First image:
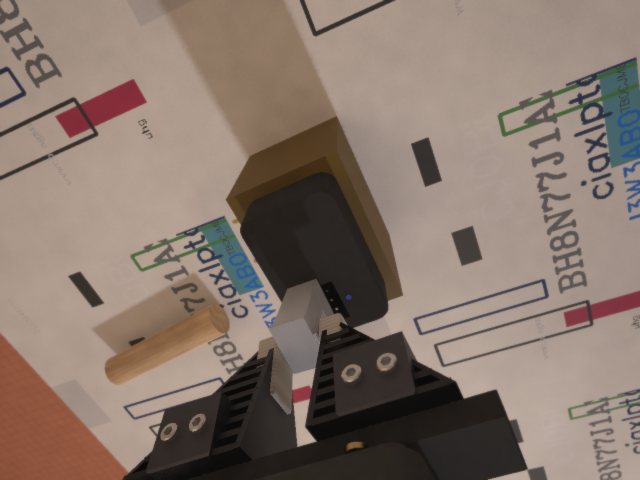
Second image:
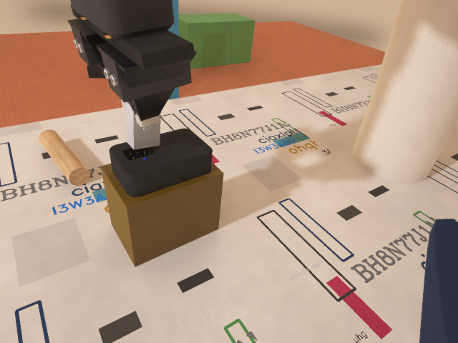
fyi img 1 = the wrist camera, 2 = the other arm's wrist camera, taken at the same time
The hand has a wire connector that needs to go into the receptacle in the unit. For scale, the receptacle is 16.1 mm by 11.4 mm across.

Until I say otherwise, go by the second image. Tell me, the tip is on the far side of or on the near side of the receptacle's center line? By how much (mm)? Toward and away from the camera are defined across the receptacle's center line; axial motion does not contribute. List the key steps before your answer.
The second image: tip at [143, 144], receptacle at [138, 151]
The first image: tip at [311, 302], receptacle at [326, 304]
Let g be the gap along the axis, d the offset away from the second image's camera, and s the offset to the right in the second image
s ≈ 2.8 mm
In the second image it looks 4.3 mm out along the axis: 0.84 g + 0.54 d = 4.3
In the first image it looks -4.9 mm across the axis (right is positive): -0.99 d - 0.1 s = -4.9
Solving: g = 2.1 mm, d = 4.7 mm
Answer: Far side, 4.7 mm

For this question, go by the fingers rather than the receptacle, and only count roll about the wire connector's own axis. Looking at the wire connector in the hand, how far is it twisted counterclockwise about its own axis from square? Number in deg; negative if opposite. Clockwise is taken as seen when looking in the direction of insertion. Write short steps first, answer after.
Across its tip, its midline runs from [130, 146] to [155, 142]
Square in the fingers, that would run from [130, 146] to [155, 142]
So it's rolled about 0°
Answer: 0

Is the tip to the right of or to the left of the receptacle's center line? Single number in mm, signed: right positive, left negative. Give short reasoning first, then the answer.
Tip at [143, 144], receptacle at [138, 151]
Gap along the axis ≈ 2.2 mm
Pushed straight in, it lands at [143, 147]
Its miss has a component of 5.0 px right
Scale that way ≈ 1.79 px/mm
Offset = 5.0 / 1.79 = 2.8 mm
Answer: 2.8

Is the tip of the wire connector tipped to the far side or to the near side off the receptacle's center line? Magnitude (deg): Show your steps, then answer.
If it were straight, the wire connector would be seen about 59° from end-on
It's seen about 64° from end-on
Its rear end leans 64 - 59 = 5° to the far side, so its tip points to the near side
Answer: Near side, 5°
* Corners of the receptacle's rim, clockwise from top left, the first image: [301, 292], [331, 281], [350, 316], [321, 326]
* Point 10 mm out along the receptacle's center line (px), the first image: [325, 322]
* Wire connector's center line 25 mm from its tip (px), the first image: [298, 346]
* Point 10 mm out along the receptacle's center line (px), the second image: [137, 136]
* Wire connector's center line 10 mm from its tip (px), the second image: [143, 128]
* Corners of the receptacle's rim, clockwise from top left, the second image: [121, 150], [147, 143], [156, 153], [128, 160]
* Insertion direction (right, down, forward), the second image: [-0.09, 0.80, 0.59]
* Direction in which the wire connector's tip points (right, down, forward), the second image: [-0.14, 0.86, 0.49]
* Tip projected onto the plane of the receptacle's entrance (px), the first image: [312, 298]
